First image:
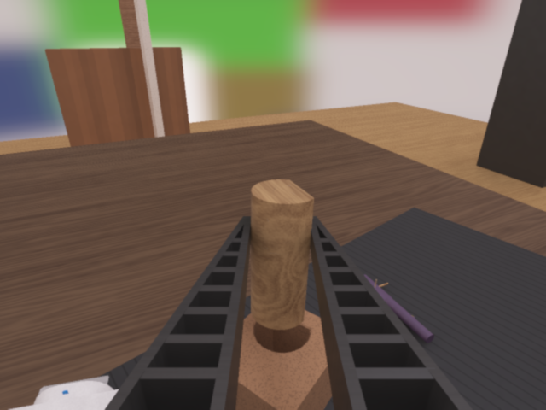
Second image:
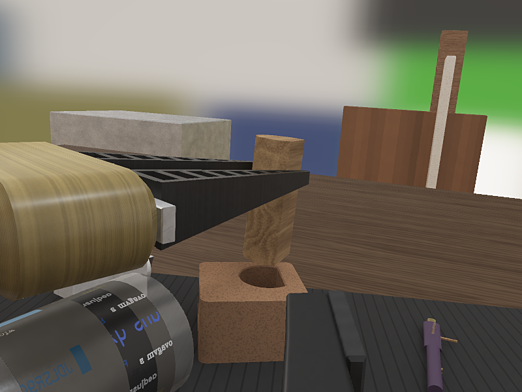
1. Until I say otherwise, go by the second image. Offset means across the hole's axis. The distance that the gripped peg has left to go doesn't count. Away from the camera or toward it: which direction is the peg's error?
Away from the camera.
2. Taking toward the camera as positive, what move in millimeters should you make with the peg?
3.6 mm
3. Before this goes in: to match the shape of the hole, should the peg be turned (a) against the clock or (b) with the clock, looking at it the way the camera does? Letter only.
a
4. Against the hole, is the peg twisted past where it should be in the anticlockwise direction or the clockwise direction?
clockwise
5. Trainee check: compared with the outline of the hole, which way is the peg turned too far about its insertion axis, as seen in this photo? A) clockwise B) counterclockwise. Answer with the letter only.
A
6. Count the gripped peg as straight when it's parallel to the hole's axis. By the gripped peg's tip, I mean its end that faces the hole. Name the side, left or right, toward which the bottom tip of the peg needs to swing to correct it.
right
